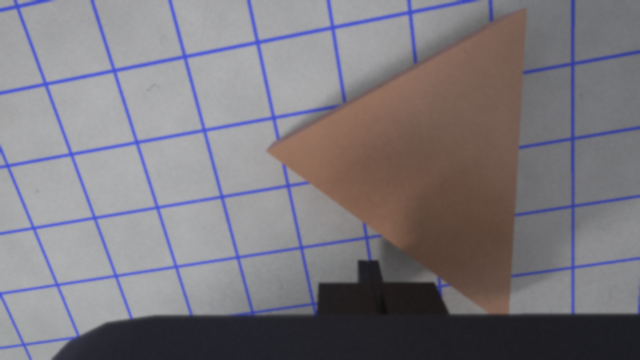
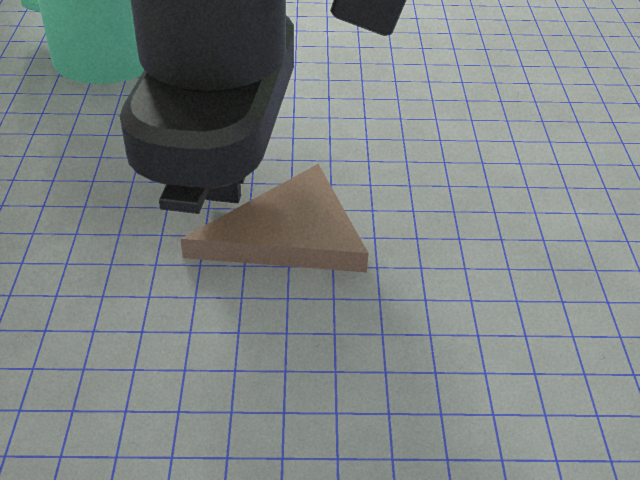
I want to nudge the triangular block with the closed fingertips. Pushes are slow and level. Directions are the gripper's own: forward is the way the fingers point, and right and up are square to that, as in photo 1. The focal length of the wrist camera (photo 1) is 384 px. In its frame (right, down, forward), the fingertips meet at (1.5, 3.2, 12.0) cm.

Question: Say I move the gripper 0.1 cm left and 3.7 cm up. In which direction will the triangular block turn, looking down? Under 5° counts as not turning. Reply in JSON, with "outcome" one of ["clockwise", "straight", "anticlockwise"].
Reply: {"outcome": "clockwise"}

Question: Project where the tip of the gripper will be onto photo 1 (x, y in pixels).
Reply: (364, 170)

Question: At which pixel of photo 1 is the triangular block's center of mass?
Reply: (427, 168)
